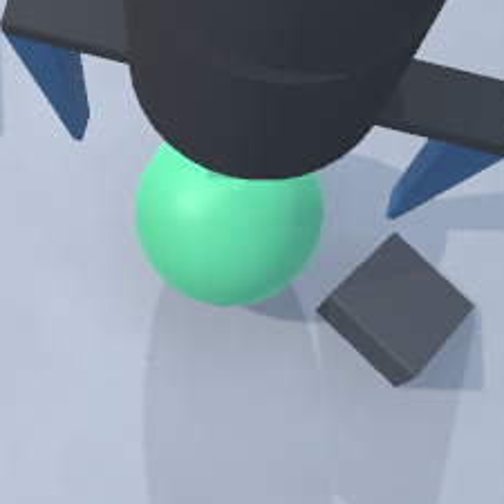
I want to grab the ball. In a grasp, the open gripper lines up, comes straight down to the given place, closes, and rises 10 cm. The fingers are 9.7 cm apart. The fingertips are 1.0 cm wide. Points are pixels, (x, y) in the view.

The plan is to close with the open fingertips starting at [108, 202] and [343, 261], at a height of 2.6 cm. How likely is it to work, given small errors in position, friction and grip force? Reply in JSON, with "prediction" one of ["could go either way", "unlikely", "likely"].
{"prediction": "likely"}
